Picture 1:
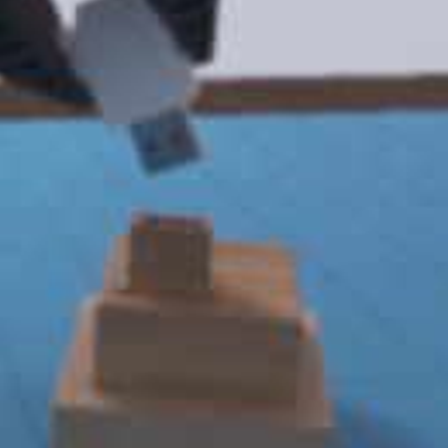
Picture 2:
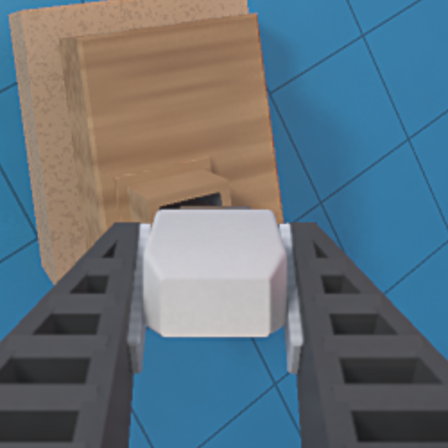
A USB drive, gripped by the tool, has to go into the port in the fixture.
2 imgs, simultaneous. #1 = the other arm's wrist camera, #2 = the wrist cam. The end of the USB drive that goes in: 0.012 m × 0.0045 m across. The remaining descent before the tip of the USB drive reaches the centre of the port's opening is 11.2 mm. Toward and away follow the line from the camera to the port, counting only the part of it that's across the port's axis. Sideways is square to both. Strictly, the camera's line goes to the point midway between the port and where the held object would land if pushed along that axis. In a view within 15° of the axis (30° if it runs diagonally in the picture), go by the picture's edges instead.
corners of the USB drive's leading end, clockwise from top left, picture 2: (180, 205), (249, 205), (249, 231), (180, 231)
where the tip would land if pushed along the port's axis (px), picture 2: (190, 205)
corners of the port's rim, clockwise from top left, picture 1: (141, 215), (204, 219), (203, 226), (140, 222)
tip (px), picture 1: (175, 165)
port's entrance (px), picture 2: (191, 212)
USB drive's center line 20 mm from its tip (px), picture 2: (215, 257)
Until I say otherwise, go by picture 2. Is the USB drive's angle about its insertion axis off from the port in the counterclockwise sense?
No.
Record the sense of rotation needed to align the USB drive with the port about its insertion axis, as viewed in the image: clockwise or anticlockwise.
anticlockwise
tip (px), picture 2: (215, 218)
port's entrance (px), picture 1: (172, 220)
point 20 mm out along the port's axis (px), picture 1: (178, 124)
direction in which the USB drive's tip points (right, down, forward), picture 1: [0.38, 0.89, 0.23]
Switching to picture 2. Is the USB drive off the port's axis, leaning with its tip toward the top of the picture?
yes
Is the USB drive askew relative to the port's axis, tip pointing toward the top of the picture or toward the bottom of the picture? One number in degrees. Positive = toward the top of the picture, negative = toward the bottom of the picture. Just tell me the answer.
14
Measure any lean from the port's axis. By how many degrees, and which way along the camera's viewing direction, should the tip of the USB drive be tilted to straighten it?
20° toward the camera
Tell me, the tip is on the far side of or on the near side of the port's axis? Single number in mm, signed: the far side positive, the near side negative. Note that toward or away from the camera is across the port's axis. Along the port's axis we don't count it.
-0.9
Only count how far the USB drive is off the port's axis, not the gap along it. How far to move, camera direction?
0.9 mm away from the camera.
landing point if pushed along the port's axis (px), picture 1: (172, 219)
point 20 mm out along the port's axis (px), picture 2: (238, 239)
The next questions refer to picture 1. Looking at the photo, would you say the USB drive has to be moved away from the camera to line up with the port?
No
